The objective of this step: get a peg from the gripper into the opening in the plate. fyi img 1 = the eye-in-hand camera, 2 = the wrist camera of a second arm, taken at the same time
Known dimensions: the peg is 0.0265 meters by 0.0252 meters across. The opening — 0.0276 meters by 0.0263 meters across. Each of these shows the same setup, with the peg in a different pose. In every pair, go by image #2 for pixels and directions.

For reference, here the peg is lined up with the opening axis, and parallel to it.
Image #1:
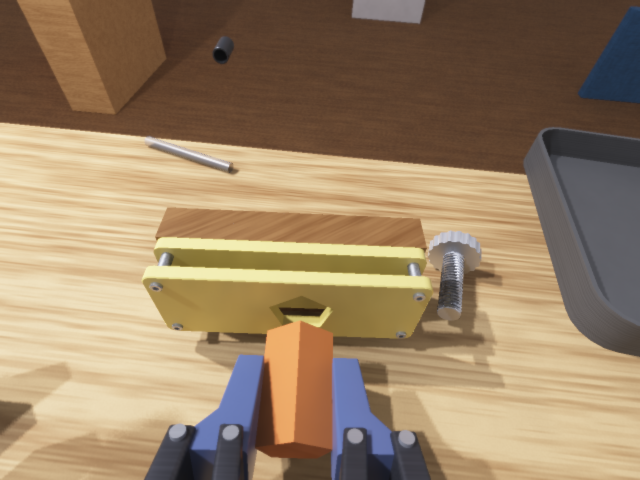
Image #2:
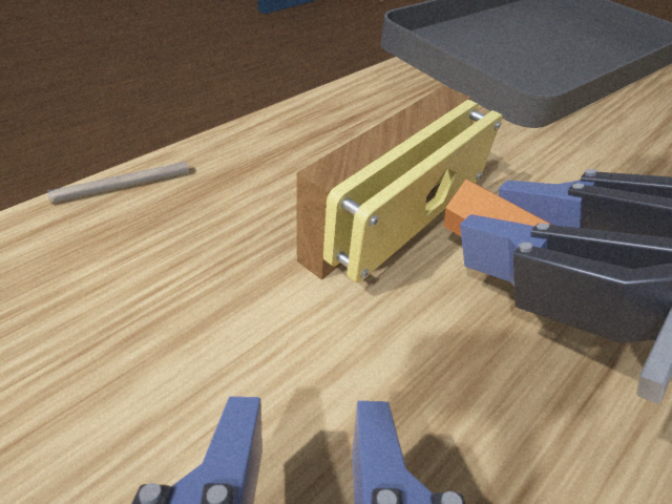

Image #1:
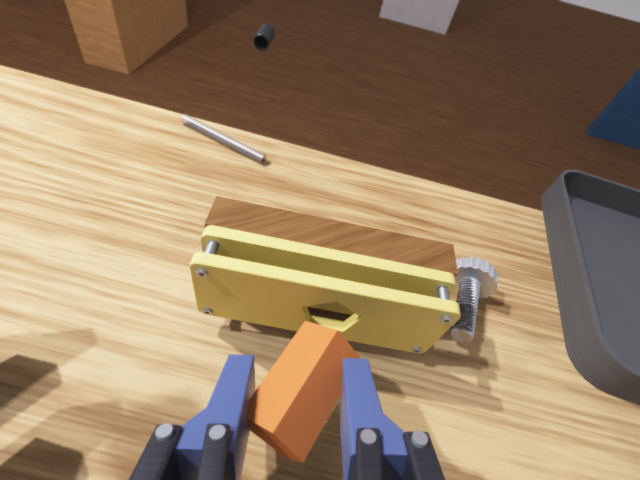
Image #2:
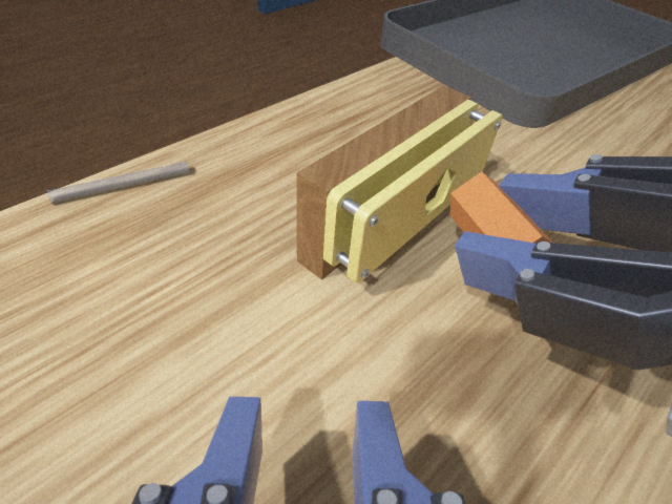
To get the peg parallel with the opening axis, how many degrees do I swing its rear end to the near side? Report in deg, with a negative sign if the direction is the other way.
-18
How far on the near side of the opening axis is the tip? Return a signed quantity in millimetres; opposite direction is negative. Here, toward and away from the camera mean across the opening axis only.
4.9
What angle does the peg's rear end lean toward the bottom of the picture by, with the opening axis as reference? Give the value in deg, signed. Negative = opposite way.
17
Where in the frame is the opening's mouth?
(439, 191)
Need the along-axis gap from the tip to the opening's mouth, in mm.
15.8 mm

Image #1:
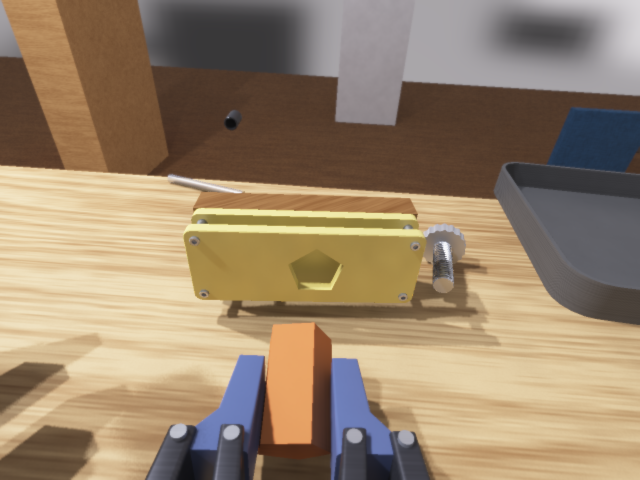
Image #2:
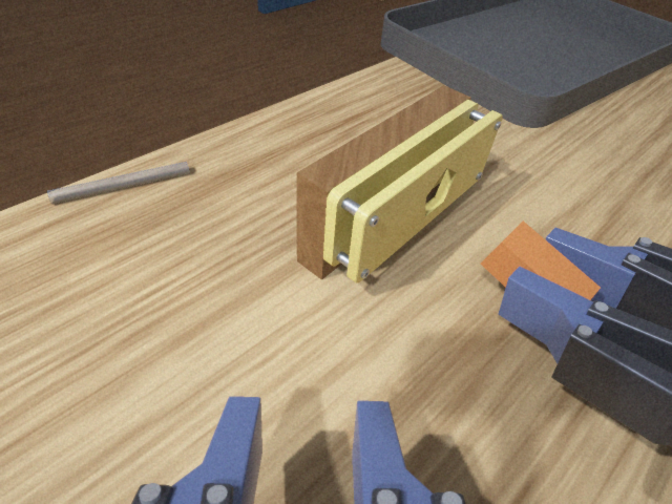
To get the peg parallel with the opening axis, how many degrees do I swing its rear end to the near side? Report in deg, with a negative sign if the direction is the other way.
8
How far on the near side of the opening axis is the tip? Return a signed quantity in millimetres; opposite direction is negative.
4.2
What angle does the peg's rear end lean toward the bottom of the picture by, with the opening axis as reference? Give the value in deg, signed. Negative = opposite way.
12
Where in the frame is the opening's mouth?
(439, 191)
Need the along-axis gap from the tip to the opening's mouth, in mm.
39.1 mm

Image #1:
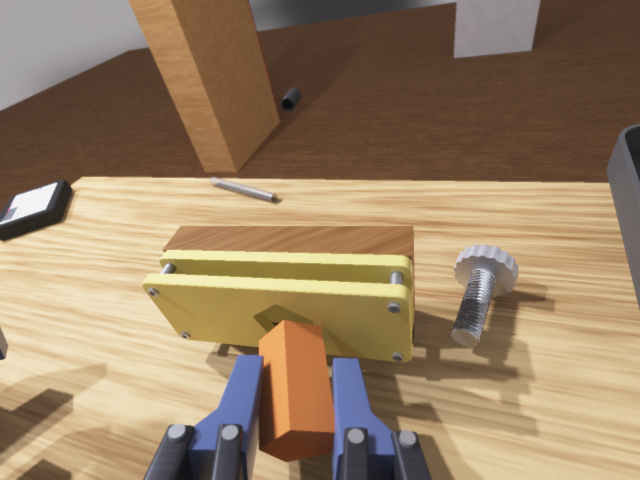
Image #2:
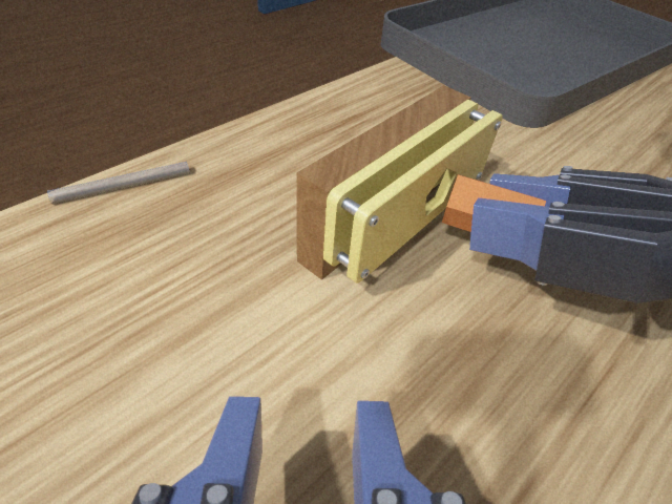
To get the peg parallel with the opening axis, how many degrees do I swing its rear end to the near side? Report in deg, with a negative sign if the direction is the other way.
16
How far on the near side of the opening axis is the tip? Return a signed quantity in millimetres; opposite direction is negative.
-5.2
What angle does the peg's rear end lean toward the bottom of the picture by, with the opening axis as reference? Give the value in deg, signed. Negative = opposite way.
-12
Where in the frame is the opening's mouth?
(439, 191)
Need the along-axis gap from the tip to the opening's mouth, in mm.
4.6 mm
